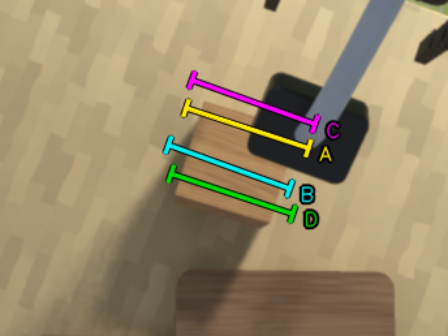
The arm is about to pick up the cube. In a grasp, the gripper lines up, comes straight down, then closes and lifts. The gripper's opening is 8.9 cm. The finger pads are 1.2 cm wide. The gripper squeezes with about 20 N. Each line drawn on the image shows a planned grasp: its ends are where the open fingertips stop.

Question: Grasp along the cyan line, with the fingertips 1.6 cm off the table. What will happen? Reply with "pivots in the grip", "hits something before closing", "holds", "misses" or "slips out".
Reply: holds
